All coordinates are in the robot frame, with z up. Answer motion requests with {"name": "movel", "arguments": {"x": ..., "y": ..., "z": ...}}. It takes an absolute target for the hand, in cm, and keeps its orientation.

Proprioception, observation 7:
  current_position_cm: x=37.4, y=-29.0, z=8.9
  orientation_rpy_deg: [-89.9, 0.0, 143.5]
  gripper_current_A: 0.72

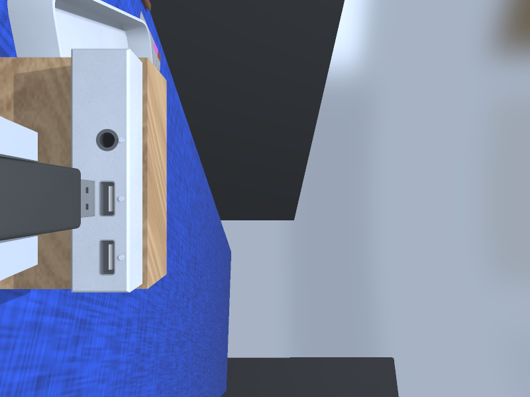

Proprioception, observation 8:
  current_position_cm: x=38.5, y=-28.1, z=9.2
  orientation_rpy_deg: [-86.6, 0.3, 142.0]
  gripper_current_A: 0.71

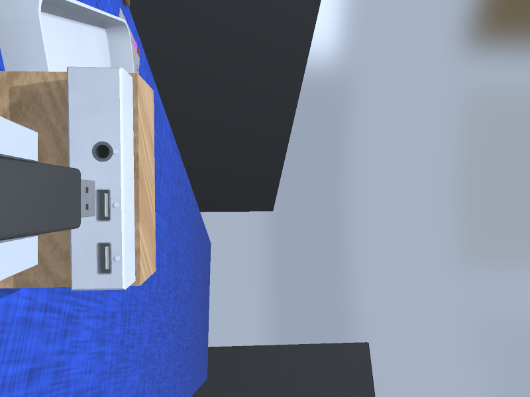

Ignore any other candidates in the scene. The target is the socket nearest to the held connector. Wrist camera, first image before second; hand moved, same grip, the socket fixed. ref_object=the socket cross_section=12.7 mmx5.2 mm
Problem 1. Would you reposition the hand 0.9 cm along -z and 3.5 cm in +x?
{"name": "movel", "arguments": {"x": 42.0, "y": -28.1, "z": 8.3}}
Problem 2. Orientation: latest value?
[-86.6, 0.3, 142.0]
